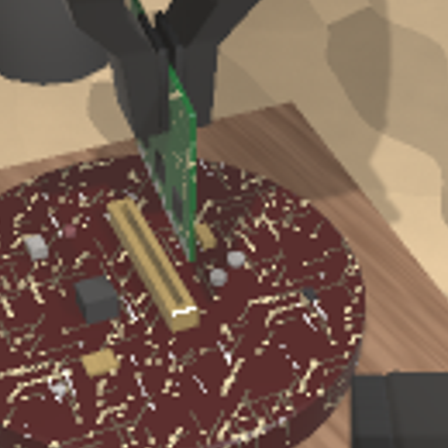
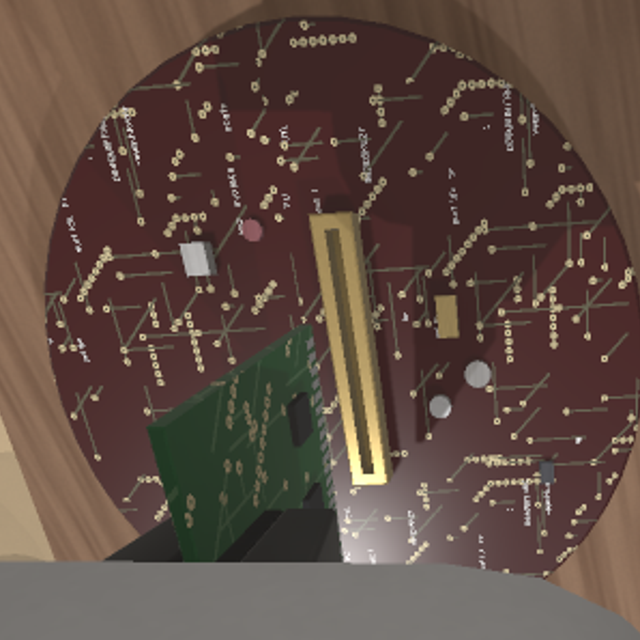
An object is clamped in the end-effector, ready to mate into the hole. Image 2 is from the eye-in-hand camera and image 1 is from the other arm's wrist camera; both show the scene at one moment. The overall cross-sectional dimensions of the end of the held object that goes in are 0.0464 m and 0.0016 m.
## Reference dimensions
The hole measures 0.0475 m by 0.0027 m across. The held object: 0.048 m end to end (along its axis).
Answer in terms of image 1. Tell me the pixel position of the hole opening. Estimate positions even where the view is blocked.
(150, 252)
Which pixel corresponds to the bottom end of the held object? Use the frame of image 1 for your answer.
(164, 200)
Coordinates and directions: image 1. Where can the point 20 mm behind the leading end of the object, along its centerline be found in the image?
(163, 143)
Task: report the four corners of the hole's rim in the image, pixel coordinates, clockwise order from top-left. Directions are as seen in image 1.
(118, 205), (126, 203), (185, 303), (176, 306)
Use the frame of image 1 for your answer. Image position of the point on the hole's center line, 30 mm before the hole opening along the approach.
(145, 168)
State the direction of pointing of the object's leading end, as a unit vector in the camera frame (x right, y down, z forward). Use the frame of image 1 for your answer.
[-0.09, 0.56, 0.83]
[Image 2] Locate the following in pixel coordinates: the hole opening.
(351, 360)
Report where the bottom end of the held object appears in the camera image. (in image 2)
(326, 467)
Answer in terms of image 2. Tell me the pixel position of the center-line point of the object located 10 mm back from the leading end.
(310, 492)
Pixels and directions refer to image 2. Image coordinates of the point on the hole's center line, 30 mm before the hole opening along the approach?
(311, 385)
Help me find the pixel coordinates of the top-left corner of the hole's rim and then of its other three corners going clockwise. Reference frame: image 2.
(324, 229), (338, 228), (374, 473), (362, 474)
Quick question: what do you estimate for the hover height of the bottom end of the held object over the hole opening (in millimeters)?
29.2 mm
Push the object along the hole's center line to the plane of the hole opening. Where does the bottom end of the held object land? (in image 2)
(361, 428)
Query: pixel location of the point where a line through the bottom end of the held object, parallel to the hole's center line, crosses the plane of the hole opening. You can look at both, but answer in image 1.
(167, 282)
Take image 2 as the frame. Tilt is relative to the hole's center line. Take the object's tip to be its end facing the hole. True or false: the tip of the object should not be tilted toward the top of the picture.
True
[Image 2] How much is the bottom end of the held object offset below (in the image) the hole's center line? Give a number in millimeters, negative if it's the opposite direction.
13.7
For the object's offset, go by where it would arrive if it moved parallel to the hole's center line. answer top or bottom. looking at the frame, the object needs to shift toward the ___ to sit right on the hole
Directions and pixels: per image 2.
top
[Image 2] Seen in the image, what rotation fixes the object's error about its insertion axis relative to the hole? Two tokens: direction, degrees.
anticlockwise 4
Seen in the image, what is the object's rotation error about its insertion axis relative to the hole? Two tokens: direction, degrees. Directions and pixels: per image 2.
clockwise 4
